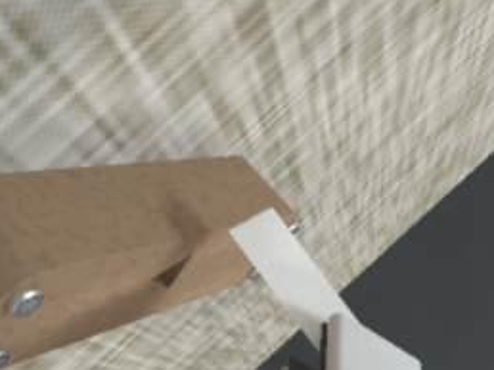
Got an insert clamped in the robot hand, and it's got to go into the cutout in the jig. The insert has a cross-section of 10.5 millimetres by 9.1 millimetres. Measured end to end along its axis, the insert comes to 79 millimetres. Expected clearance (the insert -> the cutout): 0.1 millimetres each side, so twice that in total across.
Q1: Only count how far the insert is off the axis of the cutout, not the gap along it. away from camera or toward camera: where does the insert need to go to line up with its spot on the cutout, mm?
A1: away from camera, 8.2 mm

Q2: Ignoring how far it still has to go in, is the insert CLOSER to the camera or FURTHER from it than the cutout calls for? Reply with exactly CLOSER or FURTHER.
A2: CLOSER

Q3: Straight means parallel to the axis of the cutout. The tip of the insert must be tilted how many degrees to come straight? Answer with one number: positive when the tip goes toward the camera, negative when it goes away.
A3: -4°

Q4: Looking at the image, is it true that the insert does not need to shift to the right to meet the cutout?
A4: Yes

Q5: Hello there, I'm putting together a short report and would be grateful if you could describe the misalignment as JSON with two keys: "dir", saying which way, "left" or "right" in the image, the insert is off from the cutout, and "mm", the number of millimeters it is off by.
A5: {"dir": "right", "mm": 16.7}

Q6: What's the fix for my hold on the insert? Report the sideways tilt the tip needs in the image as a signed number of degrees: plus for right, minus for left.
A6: -6°

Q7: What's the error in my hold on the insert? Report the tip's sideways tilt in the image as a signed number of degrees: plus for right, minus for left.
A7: 6°

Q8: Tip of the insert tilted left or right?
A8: Right
